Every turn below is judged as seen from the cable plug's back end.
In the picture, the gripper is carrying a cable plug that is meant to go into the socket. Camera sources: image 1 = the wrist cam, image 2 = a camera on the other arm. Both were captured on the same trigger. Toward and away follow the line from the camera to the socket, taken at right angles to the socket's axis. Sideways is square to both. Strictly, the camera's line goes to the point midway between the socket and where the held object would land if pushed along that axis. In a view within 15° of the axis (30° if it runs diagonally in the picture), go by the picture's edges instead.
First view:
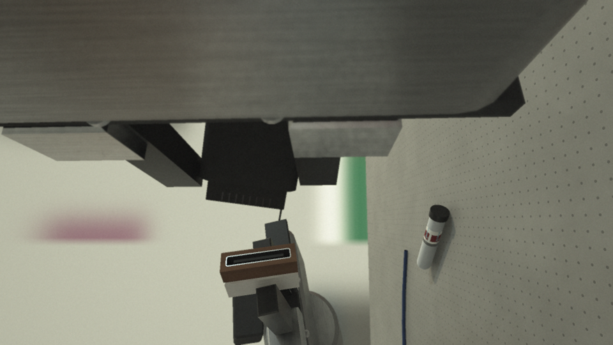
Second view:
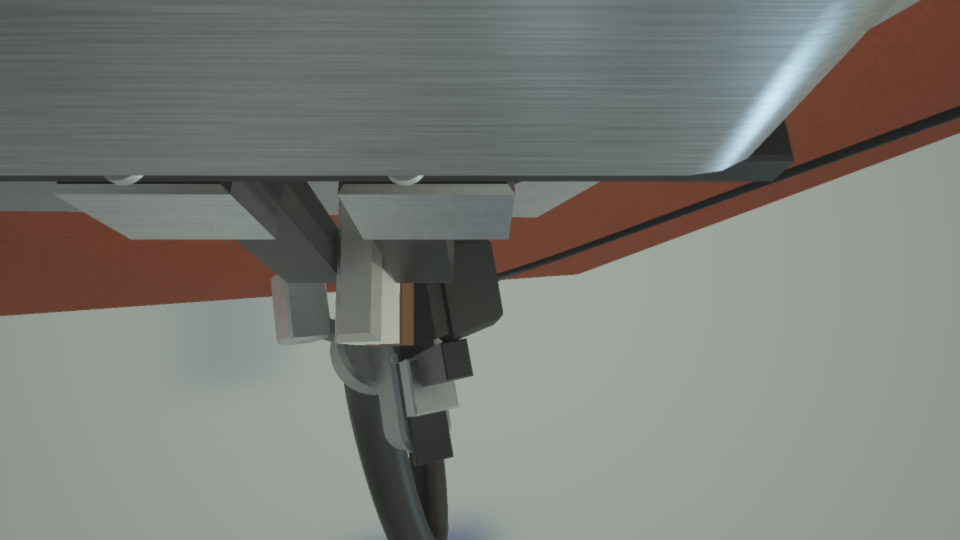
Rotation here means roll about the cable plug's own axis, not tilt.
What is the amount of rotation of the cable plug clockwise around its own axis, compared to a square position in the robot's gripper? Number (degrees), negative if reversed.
-10
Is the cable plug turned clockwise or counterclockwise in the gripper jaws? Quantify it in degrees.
10 degrees counterclockwise
